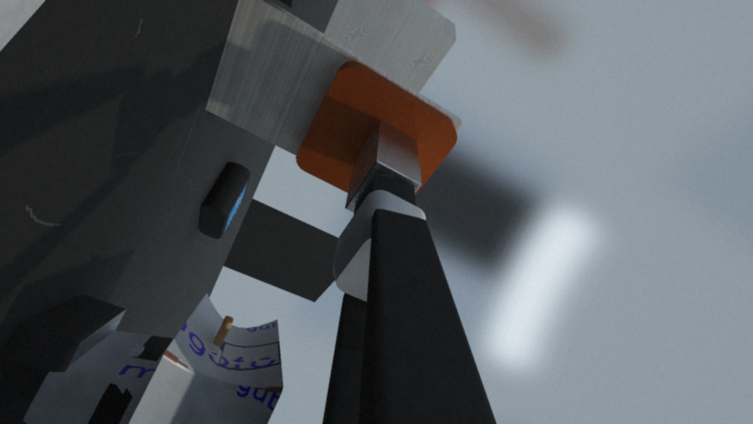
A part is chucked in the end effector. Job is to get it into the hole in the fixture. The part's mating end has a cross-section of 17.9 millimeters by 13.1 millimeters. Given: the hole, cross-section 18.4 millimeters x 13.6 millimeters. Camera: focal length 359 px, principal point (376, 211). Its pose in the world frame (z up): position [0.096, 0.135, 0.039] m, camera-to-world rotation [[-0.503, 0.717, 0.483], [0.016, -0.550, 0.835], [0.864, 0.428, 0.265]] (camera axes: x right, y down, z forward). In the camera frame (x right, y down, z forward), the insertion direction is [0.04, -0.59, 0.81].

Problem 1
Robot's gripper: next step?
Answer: It's lined up and straight, so push it straight in.
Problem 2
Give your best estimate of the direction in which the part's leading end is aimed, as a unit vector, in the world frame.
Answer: [-0.05, 1.00, 0.00]
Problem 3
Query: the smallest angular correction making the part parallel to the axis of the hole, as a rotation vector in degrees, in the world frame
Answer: [0, 0, 0]
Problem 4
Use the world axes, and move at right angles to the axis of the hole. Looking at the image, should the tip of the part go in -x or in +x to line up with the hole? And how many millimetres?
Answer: 0.1 mm -x
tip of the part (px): (382, 198)
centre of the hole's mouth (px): (382, 197)
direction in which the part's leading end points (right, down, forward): [0.05, -0.58, 0.81]
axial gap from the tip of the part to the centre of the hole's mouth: 0.8 mm
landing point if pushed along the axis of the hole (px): (382, 197)
